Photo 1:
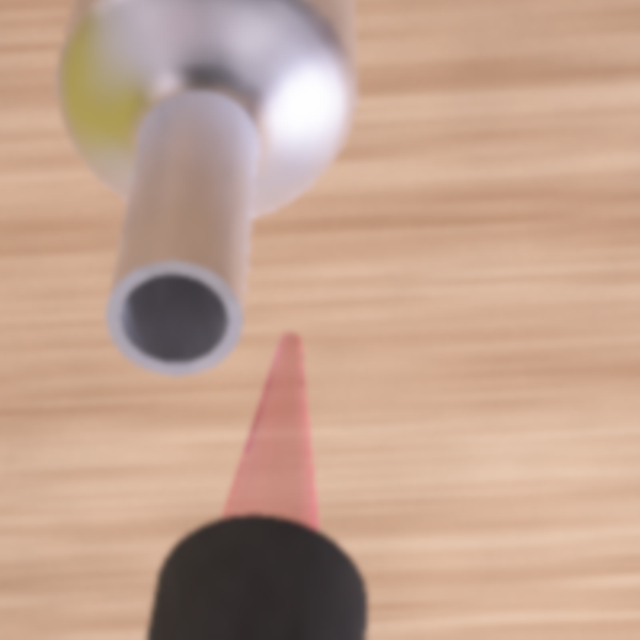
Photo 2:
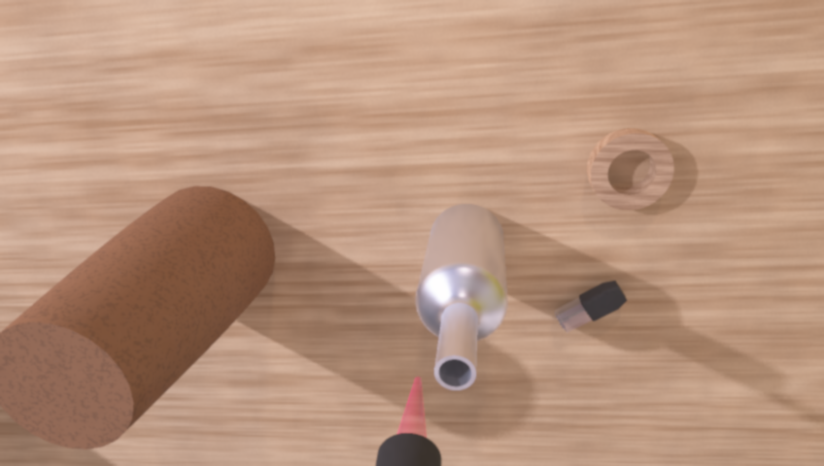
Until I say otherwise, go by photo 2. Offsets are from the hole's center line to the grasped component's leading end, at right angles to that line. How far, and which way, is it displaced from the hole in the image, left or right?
11.9 mm left

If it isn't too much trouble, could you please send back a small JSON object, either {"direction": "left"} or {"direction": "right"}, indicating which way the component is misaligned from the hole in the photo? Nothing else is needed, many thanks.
{"direction": "left"}

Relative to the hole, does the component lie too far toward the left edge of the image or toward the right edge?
It lies too far toward the left edge.

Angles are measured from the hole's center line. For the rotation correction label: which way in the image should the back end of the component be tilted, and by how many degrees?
Left, 2°

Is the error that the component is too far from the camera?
Yes
